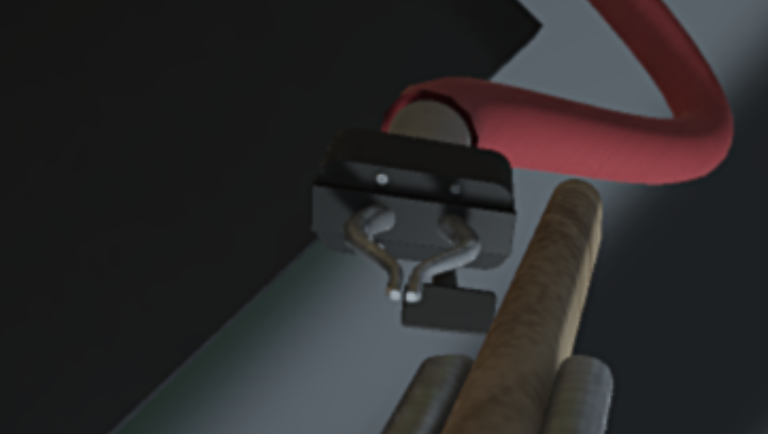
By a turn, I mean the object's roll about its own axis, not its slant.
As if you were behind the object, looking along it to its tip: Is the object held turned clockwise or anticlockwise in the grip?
clockwise
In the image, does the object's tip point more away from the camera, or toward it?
away
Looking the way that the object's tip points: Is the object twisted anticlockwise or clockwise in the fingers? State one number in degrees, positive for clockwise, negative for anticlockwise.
5
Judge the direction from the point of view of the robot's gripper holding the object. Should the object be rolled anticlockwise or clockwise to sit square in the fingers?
anticlockwise
